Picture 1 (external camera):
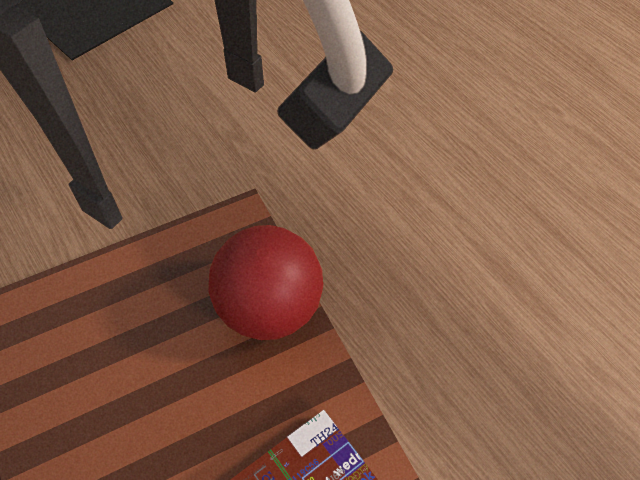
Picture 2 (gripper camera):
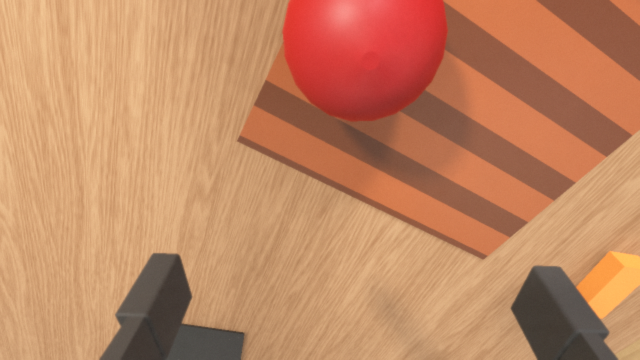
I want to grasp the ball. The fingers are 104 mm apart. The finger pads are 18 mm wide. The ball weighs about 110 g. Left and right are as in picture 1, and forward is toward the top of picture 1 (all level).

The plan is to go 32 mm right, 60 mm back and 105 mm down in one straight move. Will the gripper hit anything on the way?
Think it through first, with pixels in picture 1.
Path of the gripper's tip: [179, 143] to [250, 330]
Height above the table: 122 mm to 17 mm
After 97 mm, a finger hits the ball at [300, 239].
Answer: Yes.
